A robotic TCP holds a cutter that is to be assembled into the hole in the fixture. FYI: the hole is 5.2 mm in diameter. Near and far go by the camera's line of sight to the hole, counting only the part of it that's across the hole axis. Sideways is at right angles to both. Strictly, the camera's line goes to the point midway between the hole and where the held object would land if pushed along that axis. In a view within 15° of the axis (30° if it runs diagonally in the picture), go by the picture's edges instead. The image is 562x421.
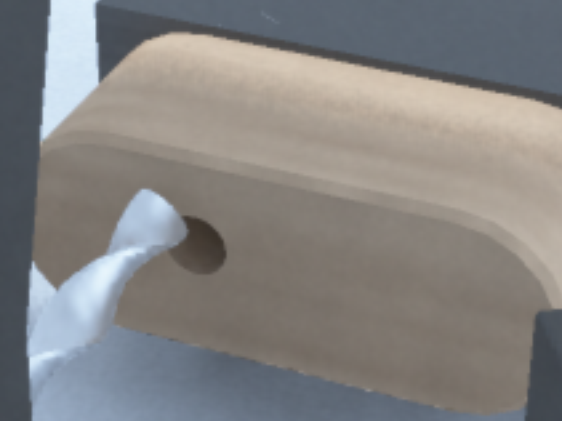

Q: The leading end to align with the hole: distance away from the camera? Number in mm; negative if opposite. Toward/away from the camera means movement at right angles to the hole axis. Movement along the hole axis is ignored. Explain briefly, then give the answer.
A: Leading end at [163, 212], hole at [195, 245]
Gap along the axis ≈ 2.5 mm
Pushed straight in, it lands at [177, 196]
Its miss has a component of 26.0 px nearer to the camera
Scale that way ≈ 9.87 px/mm
Offset = 26.0 / 9.87 = 2.6 mm
Final answer: +2.6
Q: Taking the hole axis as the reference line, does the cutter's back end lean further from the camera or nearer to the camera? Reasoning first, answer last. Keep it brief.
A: Leading end at [163, 212]
10 mm back along its center line: [100, 291]
If it were straight, that would be at [103, 280]
The difference has a component of 10.5 px further from the camera
At about 10.0 px/mm, that's 10.5 / 10.0 = 1.0 mm
Its back end leans asin(1.0 / 10) = 6° that way, so its leading end points nearer to the camera
Final answer: Further
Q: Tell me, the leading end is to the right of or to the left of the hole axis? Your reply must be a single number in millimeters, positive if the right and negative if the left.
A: -3.5
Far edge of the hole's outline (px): [178, 264]
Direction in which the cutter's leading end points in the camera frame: [0.49, -0.57, 0.67]
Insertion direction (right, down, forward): [0.46, -0.49, 0.74]
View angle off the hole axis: 41°
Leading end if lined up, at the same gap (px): [181, 262]
